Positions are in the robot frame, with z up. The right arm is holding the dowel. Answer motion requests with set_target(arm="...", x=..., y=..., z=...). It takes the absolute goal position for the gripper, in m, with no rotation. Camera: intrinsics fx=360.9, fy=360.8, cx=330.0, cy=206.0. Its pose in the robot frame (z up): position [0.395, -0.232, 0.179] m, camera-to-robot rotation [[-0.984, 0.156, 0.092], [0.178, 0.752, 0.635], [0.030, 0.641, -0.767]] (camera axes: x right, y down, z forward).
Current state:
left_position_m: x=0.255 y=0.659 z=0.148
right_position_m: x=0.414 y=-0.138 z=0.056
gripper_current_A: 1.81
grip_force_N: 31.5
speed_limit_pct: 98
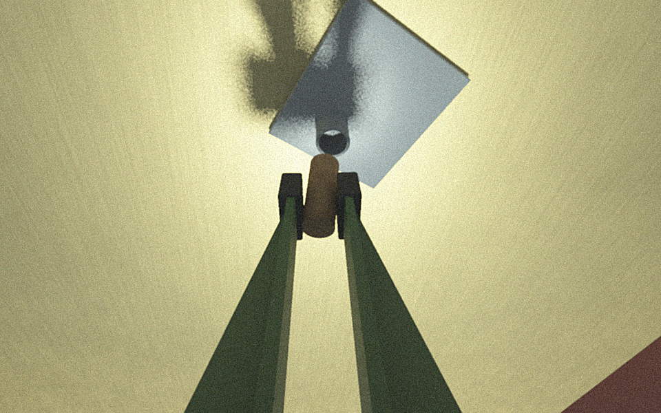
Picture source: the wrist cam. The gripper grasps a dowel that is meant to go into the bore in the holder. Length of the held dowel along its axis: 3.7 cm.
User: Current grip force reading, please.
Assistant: 31.5 N
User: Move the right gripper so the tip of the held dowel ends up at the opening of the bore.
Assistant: set_target(arm="right", x=0.409, y=-0.137, z=0.037)
